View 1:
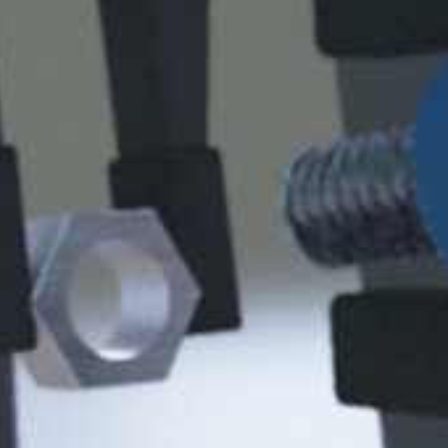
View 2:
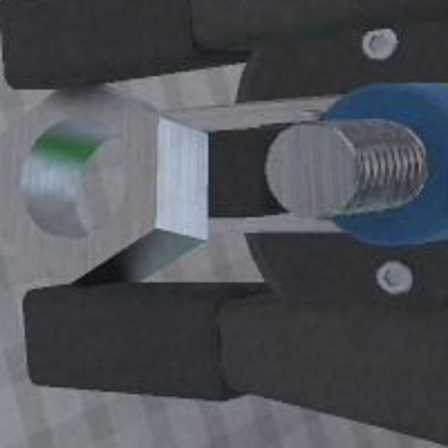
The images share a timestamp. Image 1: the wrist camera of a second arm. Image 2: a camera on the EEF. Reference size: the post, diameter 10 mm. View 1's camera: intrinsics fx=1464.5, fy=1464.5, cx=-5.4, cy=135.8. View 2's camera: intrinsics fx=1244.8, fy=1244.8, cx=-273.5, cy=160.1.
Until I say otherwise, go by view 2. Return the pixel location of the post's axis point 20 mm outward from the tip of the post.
[195, 178]
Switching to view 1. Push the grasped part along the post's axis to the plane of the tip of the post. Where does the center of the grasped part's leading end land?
[319, 268]
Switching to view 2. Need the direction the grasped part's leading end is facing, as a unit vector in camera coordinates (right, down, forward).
[0.75, 0.16, 0.64]
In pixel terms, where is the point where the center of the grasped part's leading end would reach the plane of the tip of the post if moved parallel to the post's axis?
[266, 181]
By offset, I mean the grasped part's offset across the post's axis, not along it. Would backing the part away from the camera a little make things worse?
Yes
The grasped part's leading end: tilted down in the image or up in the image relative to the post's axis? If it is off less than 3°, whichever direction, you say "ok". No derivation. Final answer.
Down
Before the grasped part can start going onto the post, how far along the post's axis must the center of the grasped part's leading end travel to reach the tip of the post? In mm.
23.8 mm
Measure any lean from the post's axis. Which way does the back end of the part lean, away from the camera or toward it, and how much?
Toward the camera, 4 degrees.
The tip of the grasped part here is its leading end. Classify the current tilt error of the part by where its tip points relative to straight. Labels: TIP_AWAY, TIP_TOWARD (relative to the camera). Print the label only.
TIP_AWAY
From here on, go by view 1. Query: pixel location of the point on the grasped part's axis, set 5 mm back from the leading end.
[91, 299]
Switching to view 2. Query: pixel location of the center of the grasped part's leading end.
[126, 192]
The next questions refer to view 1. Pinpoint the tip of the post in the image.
[318, 209]
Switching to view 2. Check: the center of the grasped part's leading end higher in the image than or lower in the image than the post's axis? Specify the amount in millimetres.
0.8 mm lower
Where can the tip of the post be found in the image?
[309, 170]
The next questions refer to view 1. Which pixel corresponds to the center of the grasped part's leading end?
[119, 298]
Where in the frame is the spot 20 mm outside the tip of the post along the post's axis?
[147, 242]
